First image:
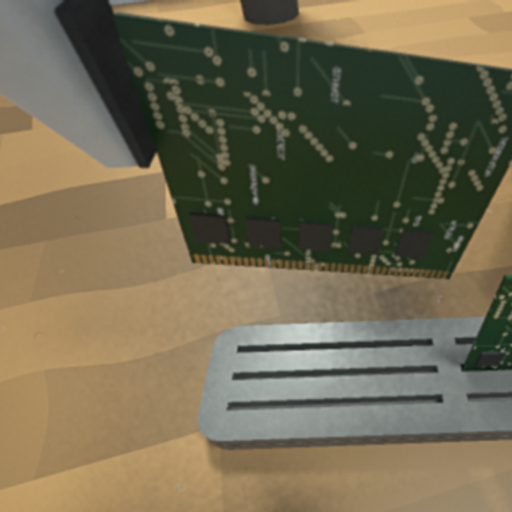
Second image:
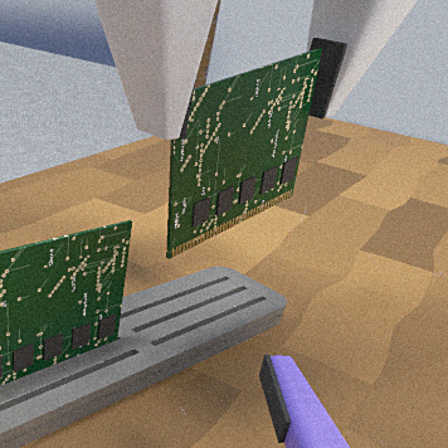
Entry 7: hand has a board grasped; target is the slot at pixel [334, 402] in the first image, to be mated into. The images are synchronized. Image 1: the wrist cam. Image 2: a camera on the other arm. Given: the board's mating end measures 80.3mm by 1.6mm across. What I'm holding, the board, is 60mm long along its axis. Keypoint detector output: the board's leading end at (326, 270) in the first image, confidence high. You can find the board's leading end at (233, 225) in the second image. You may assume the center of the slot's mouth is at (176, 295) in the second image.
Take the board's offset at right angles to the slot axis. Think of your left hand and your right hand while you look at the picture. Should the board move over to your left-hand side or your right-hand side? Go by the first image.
It should move over to the left-hand side.
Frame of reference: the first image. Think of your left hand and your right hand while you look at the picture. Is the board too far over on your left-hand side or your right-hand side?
It's too far over on the right-hand side.
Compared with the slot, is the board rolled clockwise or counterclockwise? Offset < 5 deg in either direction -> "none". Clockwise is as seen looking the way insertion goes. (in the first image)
none
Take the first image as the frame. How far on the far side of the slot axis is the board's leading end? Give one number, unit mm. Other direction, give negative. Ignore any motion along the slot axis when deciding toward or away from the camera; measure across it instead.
24.0
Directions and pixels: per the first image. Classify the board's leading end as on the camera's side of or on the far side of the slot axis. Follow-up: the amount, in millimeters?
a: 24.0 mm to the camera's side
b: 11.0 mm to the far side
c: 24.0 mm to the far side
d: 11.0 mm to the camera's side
c
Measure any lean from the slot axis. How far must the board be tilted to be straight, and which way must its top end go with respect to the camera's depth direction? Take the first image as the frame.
2 degrees, top end away from the camera
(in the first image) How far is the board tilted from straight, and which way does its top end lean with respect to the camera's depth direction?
2 degrees, top end toward the camera
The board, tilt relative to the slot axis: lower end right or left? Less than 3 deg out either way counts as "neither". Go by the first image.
Left
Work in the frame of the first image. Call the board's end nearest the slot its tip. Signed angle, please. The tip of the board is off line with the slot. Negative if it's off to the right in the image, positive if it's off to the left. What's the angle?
9°
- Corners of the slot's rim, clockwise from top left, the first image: (228, 402), (441, 394), (443, 402), (227, 410)
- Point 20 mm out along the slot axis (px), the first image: (331, 378)
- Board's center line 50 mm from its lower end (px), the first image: (345, 105)
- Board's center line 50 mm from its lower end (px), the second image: (250, 101)
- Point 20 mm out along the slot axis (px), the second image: (183, 260)
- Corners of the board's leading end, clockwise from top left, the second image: (169, 256), (287, 196), (290, 197), (172, 257)
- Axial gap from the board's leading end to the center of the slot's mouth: 47.2 mm
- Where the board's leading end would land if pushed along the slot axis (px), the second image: (211, 317)
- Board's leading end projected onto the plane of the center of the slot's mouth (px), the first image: (336, 347)
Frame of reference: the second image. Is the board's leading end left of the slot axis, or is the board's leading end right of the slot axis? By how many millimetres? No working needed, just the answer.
Right, 19.1 mm
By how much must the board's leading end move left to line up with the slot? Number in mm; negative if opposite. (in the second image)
19.1
